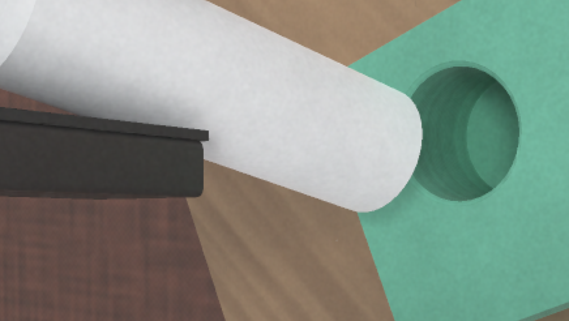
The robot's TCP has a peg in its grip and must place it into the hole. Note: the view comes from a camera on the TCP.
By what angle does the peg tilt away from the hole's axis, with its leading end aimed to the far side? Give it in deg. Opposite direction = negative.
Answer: -13
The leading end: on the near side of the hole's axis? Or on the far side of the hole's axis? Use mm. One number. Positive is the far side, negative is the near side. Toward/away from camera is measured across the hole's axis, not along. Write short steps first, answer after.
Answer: Leading end at (383, 154), hole at (455, 134)
Gap along the axis ≈ 7.9 mm
Pushed straight in, it lands at (411, 154)
Its miss has a component of 43.7 px to the far side
Scale that way ≈ 5.7 px/mm
Offset = 43.7 / 5.7 = 7.7 mm
Final answer: 7.7
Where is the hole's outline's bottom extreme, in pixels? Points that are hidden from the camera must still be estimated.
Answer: (454, 201)
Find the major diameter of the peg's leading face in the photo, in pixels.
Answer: 100 px
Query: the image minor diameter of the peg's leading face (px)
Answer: 67 px
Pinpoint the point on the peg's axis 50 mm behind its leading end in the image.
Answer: (91, 35)
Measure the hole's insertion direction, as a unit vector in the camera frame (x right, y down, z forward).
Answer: [0.57, -0.06, 0.82]
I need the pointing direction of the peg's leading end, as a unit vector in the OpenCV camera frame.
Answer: [0.71, 0.23, 0.67]
